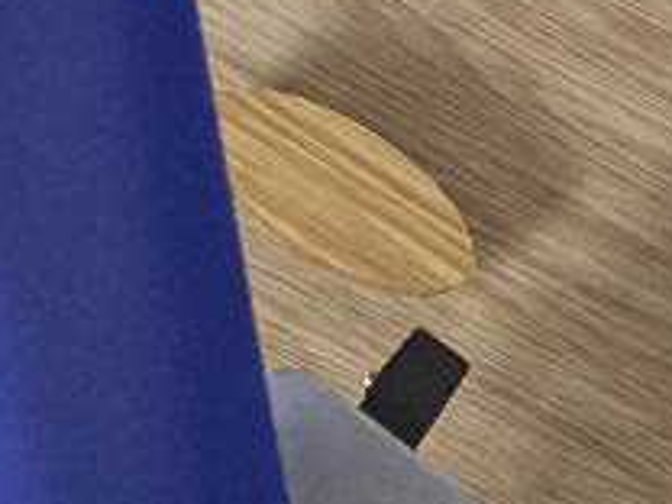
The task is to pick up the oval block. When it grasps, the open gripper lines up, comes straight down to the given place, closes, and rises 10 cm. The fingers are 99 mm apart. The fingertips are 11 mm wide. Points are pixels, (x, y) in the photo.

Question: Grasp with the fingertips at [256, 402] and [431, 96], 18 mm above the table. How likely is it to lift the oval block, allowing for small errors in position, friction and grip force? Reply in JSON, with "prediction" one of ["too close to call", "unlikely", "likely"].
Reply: {"prediction": "likely"}
